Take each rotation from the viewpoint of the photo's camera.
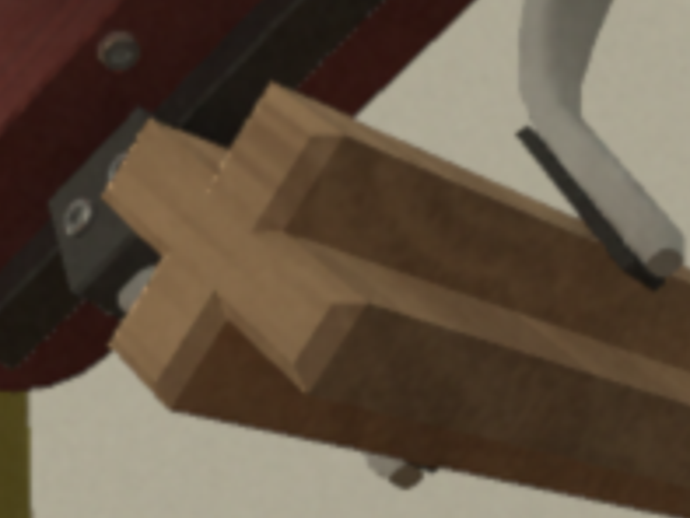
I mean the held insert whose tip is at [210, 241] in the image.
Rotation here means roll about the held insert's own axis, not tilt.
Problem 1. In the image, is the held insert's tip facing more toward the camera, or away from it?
toward

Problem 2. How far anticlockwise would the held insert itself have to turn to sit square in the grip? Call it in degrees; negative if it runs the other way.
-15

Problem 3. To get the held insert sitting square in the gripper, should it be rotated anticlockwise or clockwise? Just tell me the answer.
clockwise
